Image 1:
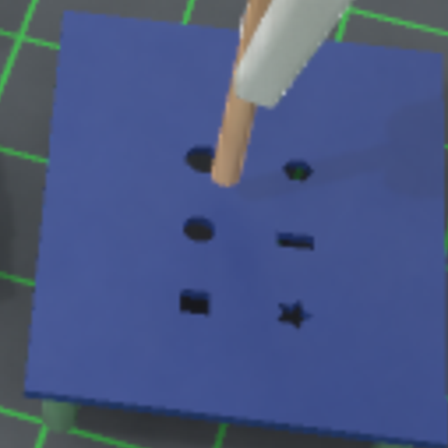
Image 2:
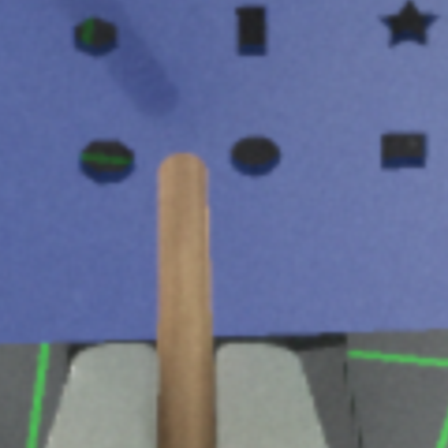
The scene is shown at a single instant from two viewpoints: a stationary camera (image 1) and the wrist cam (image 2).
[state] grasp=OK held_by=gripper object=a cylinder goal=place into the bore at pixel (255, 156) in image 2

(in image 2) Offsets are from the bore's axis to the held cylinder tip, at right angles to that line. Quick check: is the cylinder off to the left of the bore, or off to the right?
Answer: It's off to the left.
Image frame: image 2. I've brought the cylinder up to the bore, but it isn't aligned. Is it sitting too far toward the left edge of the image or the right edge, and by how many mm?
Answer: The left edge, 6.3 mm
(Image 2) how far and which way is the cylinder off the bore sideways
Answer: 6.3 mm left
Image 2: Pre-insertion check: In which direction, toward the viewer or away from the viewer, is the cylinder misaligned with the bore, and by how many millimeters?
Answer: Toward the viewer, 2.7 mm
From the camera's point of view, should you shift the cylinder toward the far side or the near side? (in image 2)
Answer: The far side
